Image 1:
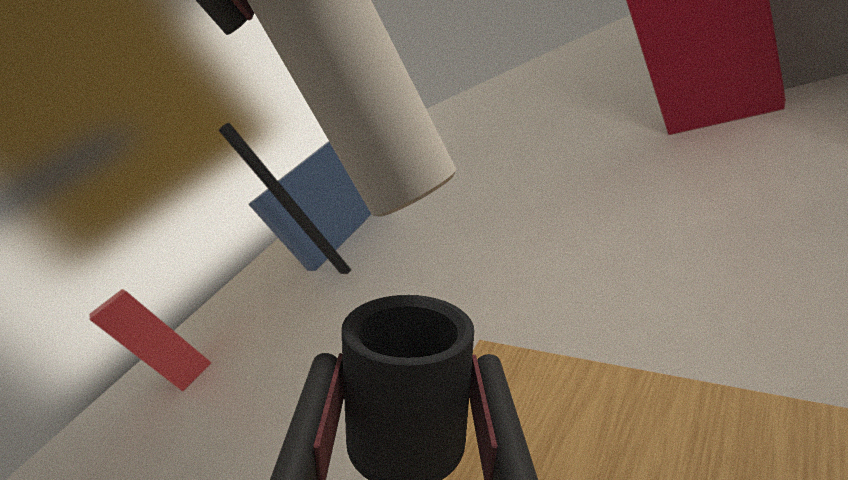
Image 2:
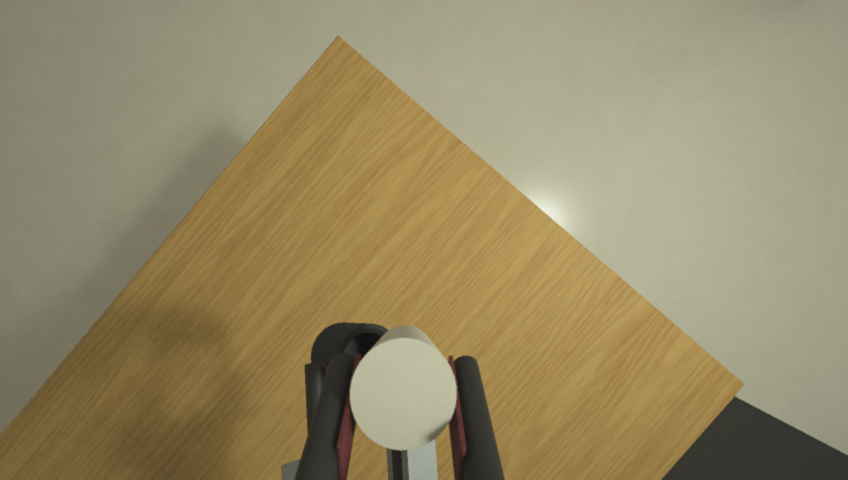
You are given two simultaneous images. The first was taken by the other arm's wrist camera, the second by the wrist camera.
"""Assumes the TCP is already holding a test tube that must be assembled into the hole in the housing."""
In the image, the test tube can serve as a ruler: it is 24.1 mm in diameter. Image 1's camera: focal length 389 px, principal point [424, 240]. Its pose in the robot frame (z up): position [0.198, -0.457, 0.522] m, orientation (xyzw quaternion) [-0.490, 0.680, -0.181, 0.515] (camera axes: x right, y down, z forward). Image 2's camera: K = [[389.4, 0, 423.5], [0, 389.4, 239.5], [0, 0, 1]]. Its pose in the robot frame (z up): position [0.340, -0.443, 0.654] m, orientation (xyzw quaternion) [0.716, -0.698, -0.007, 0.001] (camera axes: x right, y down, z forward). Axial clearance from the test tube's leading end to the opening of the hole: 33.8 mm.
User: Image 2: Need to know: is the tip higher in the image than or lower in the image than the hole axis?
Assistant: Higher

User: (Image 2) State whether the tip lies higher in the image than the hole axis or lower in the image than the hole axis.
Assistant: Higher

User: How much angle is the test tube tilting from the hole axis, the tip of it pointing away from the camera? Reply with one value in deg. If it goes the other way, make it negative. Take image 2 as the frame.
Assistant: 29

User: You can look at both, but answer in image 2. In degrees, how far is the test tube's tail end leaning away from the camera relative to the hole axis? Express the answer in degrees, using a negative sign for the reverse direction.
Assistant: -29

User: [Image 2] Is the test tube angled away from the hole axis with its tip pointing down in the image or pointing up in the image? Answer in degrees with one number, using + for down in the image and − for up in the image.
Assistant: -7
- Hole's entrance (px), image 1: [408, 323]
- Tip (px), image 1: [415, 194]
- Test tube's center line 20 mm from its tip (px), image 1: [376, 122]
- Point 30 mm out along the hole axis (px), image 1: [410, 214]
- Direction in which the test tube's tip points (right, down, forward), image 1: [0.47, 0.85, 0.24]
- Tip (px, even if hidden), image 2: [404, 354]
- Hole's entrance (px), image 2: [369, 360]
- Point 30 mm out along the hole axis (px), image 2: [399, 367]
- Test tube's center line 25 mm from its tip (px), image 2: [404, 362]
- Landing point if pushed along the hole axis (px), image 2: [370, 348]
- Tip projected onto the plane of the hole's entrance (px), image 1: [412, 313]

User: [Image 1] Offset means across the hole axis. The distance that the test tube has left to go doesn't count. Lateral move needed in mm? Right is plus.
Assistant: -1.2 mm

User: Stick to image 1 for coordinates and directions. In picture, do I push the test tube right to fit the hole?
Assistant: No
